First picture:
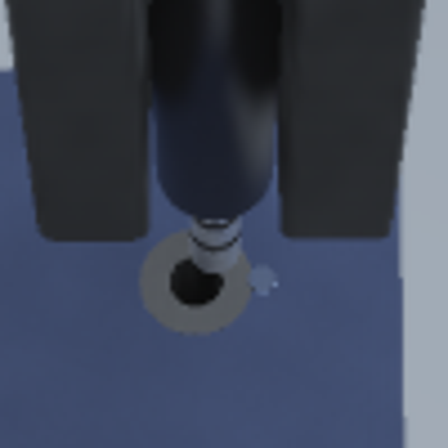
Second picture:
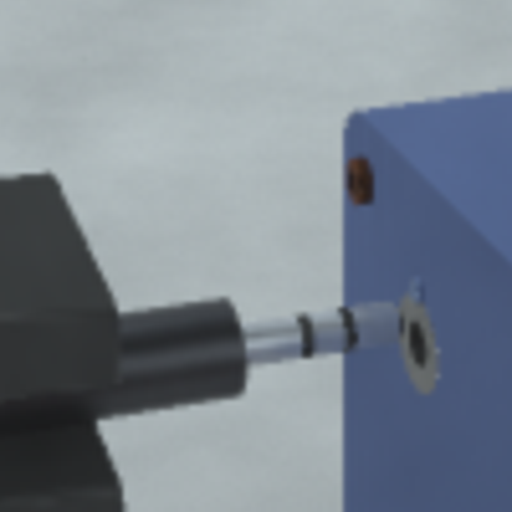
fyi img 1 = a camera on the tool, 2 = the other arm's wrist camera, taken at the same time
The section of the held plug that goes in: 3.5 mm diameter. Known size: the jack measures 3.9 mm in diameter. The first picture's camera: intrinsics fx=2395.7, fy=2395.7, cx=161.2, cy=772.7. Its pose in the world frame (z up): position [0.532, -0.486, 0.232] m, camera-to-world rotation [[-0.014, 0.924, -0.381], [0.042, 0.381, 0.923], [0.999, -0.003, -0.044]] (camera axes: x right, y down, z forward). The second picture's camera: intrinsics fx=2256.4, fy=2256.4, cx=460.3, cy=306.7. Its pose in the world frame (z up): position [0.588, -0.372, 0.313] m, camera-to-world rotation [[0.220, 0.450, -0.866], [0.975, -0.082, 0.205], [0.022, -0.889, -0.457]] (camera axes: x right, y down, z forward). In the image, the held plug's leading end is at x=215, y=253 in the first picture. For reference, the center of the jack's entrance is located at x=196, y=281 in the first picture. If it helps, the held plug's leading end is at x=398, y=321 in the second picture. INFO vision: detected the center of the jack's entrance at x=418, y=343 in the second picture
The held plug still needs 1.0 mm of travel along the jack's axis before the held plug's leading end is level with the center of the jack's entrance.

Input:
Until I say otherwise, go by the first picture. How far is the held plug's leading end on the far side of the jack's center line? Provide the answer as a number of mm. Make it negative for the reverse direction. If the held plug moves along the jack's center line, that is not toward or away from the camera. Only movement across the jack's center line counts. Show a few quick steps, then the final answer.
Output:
The first picture: leading end at x=215, y=253, jack at x=196, y=281
The second picture: leading end at x=398, y=321, jack at x=418, y=343
Let g be the gap along the axis, d the offset away from the first picture's camera, and s the offset to the right in the first picture
s ≈ 1.5 mm
In the first picture it looks 1.9 mm out along the axis: 0.4 g + 0.92 d - 0.01 s = 1.9
In the second picture it looks 1.2 mm out along the axis: 0.94 g + 0.3 d - 0.15 s = 1.2
Solving: g = 1.0 mm, d = 1.7 mm
So: 1.7

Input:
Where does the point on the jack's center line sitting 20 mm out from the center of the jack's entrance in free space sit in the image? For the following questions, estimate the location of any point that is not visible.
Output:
x=187, y=154

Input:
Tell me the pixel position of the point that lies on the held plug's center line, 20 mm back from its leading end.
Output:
x=214, y=123

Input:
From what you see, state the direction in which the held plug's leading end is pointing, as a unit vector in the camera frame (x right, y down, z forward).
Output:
[0.02, 0.21, 0.98]

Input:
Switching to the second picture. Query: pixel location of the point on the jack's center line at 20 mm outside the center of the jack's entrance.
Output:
x=176, y=387

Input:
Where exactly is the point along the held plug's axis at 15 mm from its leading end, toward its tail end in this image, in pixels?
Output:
x=219, y=349

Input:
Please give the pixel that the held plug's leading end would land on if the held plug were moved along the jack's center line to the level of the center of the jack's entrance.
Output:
x=410, y=319

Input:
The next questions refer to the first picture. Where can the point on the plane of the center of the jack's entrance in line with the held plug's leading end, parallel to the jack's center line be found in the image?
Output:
x=215, y=259

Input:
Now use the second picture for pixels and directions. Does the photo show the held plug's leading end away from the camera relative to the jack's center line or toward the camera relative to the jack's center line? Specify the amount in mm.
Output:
0.8 mm away
